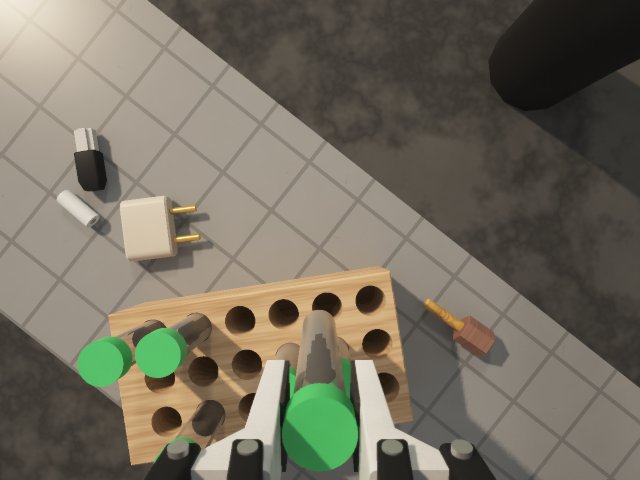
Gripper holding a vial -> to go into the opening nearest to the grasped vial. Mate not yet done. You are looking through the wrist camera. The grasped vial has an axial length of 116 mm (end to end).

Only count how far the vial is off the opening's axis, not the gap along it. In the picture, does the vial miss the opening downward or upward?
It misses downward in the picture.
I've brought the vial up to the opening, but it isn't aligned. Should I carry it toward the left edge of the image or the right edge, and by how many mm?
The right edge, 4.4 mm
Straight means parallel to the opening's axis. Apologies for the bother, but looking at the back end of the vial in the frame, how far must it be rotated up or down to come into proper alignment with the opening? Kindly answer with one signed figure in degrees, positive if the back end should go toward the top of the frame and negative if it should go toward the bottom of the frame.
+4°
